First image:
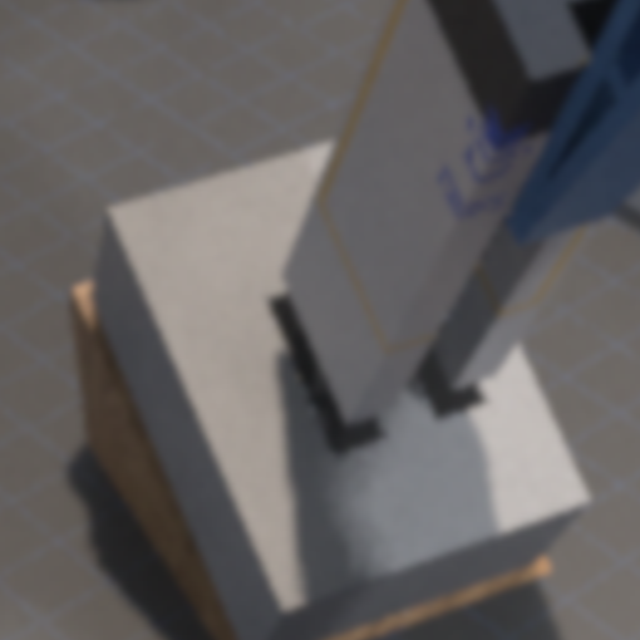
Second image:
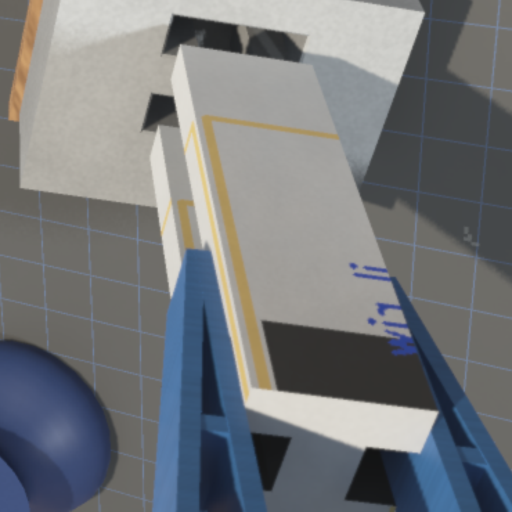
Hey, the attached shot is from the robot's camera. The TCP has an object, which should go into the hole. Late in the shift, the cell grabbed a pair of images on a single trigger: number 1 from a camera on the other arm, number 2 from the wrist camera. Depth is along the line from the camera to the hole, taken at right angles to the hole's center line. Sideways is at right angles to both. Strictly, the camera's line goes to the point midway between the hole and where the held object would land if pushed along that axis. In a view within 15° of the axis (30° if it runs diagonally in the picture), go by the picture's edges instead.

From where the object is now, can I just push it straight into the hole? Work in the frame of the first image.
Yes. It's lined up and straight, so slide it straight in.
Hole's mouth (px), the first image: [377, 351]
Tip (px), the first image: [389, 325]
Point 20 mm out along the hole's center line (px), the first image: [422, 266]
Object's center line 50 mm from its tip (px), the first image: [527, 62]
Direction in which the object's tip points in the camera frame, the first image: [-0.20, 0.21, 0.96]
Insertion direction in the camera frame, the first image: [-0.19, 0.20, 0.96]
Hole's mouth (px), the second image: [224, 85]
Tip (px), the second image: [229, 112]
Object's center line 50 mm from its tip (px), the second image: [291, 360]
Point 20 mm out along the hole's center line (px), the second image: [243, 165]
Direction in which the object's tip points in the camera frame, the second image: [-0.02, -0.52, 0.86]
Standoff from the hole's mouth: 6.6 mm
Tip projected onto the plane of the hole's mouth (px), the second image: [223, 87]
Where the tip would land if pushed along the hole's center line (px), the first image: [375, 352]
